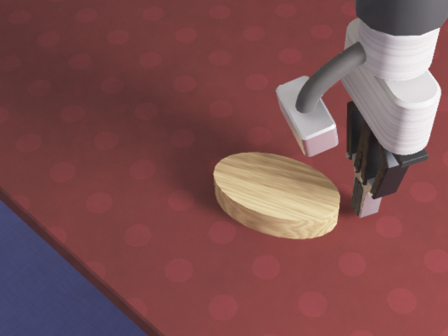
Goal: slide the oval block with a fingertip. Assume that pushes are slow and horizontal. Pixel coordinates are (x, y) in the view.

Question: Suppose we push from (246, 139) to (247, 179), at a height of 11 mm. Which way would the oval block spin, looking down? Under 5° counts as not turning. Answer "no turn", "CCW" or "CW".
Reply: CCW
